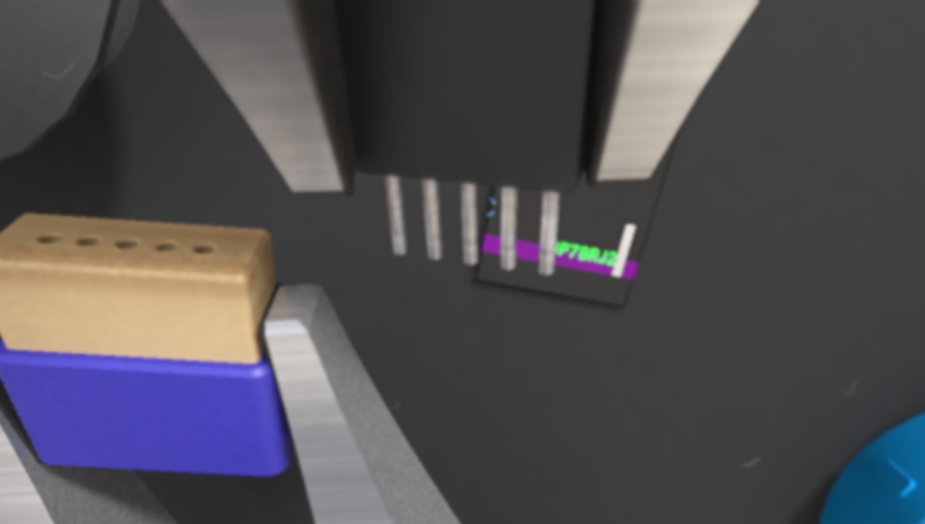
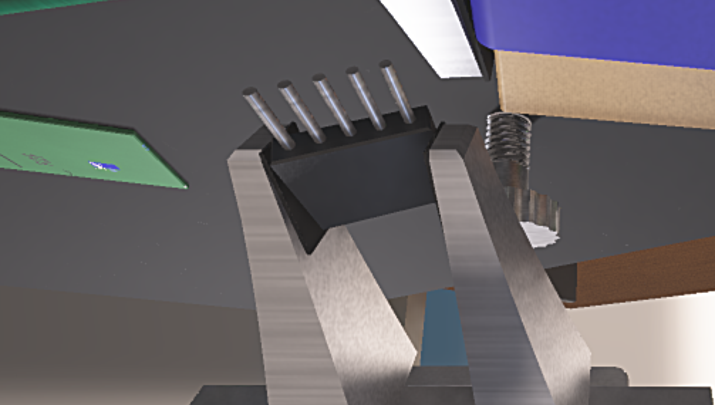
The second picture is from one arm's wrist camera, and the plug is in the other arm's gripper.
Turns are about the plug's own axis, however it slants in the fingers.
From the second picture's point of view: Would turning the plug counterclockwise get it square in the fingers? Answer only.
no
